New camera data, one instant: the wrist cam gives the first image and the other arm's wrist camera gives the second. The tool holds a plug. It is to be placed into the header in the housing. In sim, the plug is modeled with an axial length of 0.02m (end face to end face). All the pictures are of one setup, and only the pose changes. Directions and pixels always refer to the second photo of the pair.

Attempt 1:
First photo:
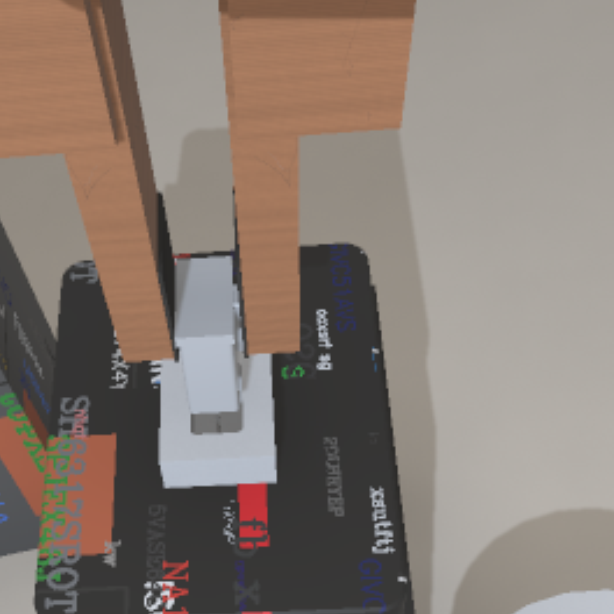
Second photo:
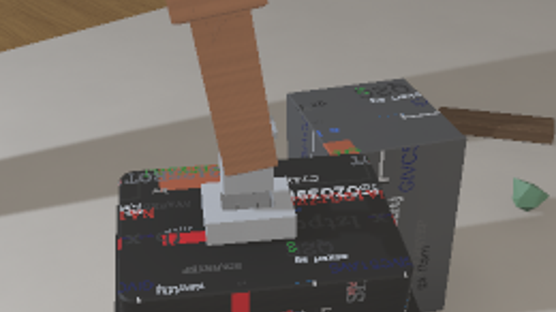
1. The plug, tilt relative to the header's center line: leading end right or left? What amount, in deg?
0.0 degrees
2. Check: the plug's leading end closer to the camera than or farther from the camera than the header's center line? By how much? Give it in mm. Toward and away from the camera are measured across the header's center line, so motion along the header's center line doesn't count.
0.0 mm
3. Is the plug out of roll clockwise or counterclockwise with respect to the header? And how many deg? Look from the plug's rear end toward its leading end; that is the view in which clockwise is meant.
0.0 degrees
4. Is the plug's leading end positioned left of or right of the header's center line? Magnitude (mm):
0.0 mm

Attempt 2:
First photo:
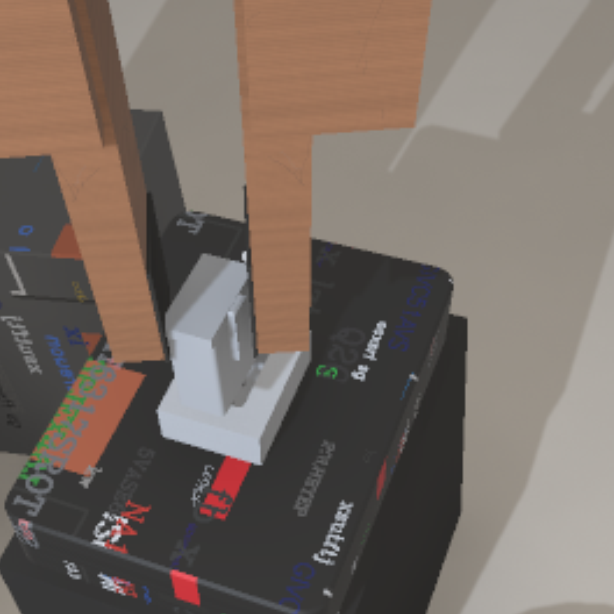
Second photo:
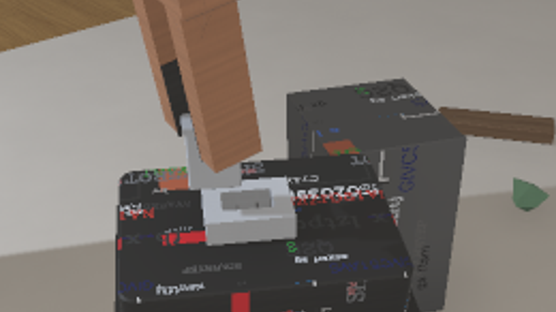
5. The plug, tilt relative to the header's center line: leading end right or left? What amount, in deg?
0.0 degrees
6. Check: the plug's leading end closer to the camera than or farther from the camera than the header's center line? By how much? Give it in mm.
2.2 mm closer
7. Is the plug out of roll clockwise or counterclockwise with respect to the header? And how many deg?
2.0 degrees clockwise
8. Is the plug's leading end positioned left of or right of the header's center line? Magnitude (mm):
9.3 mm left

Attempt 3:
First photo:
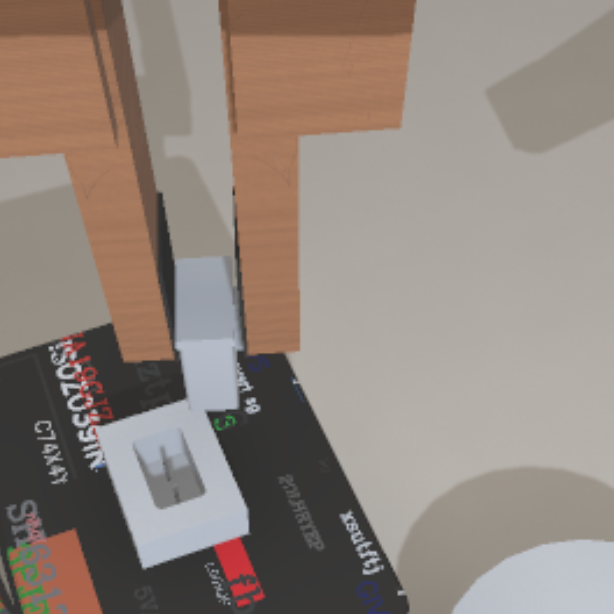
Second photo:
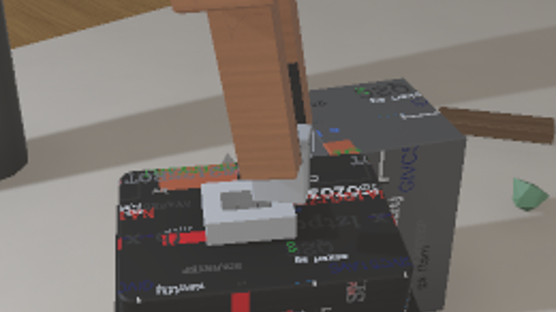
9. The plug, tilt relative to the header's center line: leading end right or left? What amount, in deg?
2.8 degrees right
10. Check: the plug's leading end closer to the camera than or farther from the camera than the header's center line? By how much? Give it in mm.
10.9 mm closer
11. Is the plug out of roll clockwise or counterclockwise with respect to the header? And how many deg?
18.4 degrees clockwise
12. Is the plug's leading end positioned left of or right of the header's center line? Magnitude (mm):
9.8 mm right

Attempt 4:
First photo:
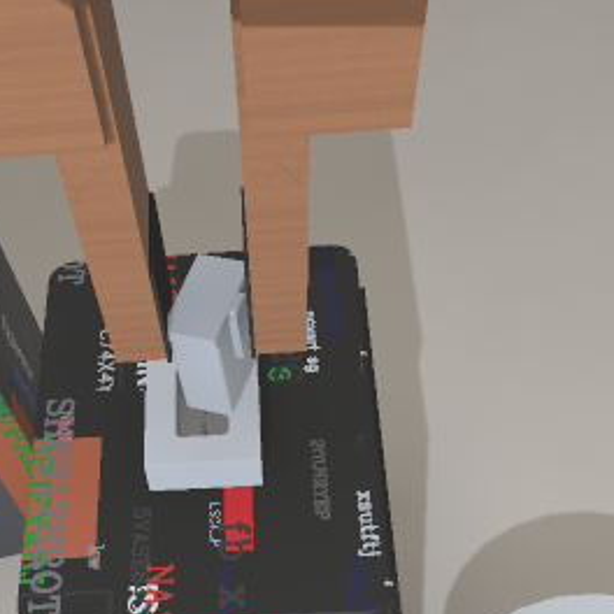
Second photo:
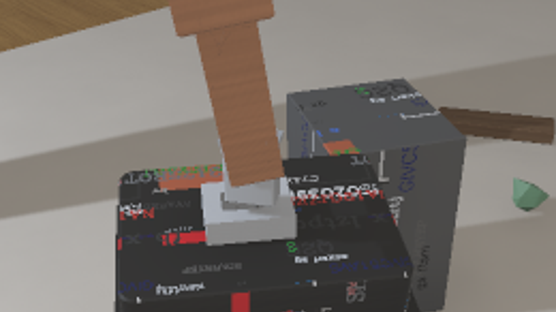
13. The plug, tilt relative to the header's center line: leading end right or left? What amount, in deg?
0.6 degrees right
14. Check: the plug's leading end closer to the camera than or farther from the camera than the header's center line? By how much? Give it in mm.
4.1 mm closer
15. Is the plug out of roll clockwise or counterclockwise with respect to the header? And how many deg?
21.1 degrees clockwise
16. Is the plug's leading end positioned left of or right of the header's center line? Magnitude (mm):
1.6 mm right

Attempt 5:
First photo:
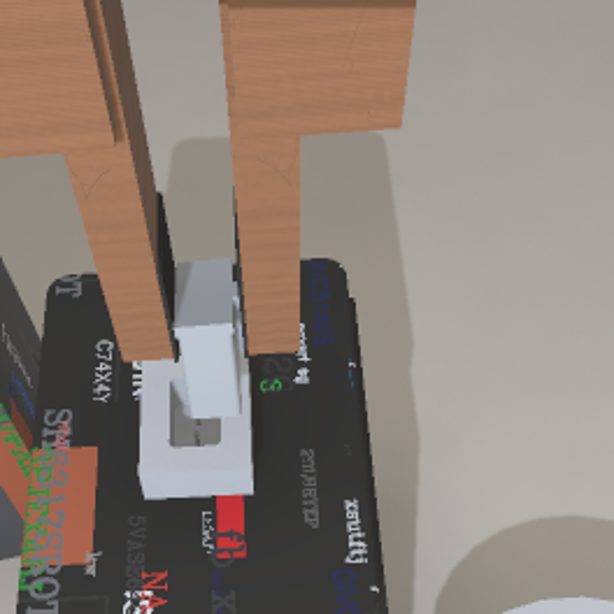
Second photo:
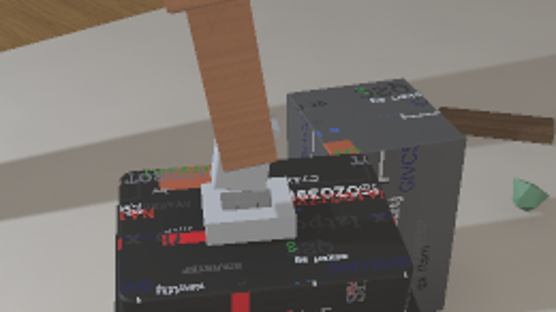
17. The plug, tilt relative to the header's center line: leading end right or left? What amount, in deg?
9.2 degrees left
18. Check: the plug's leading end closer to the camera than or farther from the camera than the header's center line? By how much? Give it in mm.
4.9 mm closer
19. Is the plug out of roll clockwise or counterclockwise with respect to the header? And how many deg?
0.0 degrees
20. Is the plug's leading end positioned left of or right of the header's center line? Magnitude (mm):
2.6 mm left
